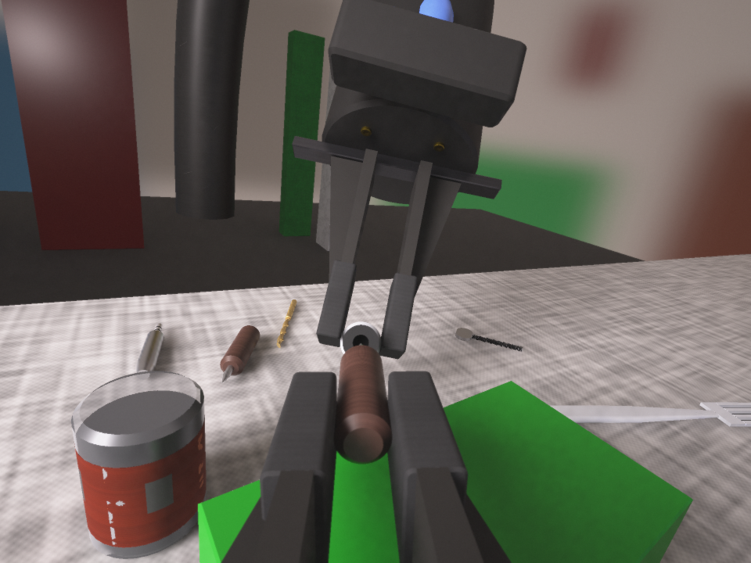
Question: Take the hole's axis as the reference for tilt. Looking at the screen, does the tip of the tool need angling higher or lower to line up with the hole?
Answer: Lower
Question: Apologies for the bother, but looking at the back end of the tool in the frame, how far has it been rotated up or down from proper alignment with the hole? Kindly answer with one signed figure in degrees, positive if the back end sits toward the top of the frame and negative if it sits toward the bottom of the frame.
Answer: -22°
